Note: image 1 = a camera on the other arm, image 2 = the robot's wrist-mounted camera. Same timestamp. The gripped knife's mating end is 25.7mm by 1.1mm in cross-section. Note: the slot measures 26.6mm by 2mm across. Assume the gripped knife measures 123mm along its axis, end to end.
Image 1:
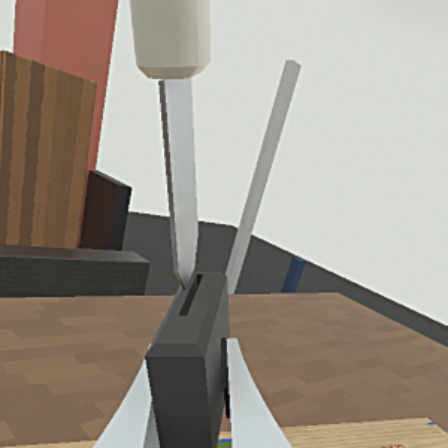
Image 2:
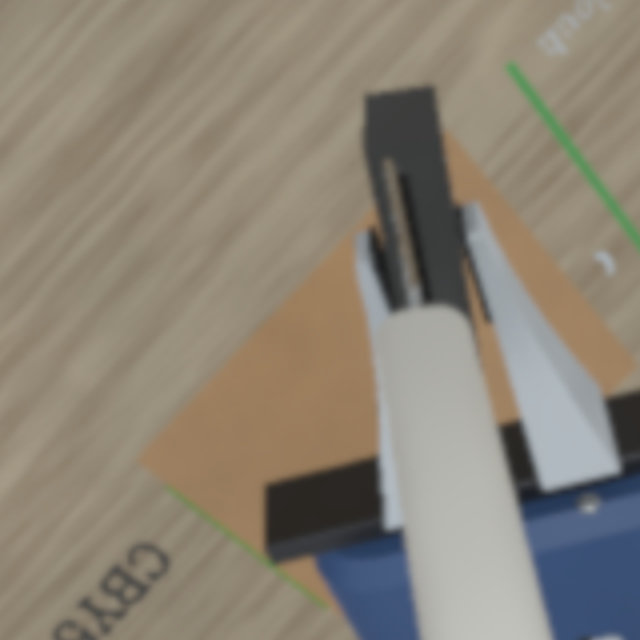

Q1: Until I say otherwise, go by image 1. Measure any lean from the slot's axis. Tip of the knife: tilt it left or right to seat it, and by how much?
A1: Right by 1.8°

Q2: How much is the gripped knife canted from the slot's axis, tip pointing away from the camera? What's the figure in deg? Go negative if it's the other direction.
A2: 6.1

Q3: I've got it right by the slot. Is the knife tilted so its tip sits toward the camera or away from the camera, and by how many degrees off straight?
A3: Tip away from the camera, 6.1°

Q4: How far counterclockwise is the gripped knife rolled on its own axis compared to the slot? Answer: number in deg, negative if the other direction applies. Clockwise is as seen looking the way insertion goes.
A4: -1.5

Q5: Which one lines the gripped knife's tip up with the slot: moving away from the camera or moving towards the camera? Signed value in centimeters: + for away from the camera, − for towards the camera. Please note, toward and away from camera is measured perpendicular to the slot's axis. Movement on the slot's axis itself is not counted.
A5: -0.72

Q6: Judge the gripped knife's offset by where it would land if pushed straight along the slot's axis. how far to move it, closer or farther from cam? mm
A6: closer, 7.2 mm
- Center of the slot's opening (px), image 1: (192, 292)
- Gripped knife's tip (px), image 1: (188, 278)
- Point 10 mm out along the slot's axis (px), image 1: (188, 254)
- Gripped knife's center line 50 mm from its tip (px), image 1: (175, 49)
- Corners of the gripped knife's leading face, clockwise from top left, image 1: (192, 267), (194, 267), (185, 289), (183, 289)
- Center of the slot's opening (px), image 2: (418, 257)
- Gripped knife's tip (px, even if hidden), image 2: (397, 219)
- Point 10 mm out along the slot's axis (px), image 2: (420, 282)
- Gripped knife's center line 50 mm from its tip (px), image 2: (433, 393)
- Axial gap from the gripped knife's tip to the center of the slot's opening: 0.13 cm
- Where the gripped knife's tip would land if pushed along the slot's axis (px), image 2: (397, 217)
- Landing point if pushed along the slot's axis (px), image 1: (189, 282)

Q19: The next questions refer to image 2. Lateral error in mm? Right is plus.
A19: -2.8 mm
